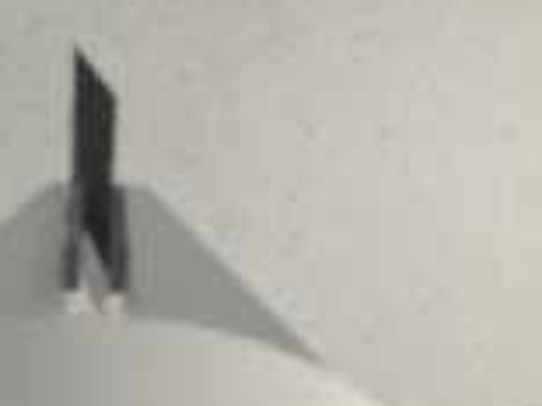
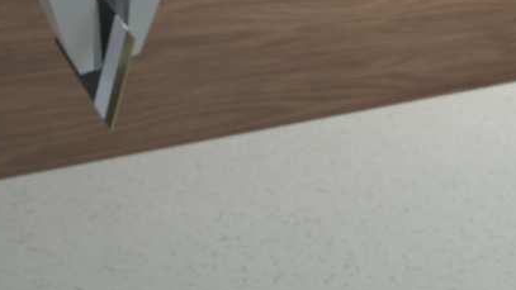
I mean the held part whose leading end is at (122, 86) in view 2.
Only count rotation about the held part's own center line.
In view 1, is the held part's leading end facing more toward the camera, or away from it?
Away
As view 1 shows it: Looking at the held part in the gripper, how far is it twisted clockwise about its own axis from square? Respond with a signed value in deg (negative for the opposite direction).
-14
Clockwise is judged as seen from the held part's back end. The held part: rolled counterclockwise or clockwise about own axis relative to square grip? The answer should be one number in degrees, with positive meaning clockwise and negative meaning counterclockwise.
-14
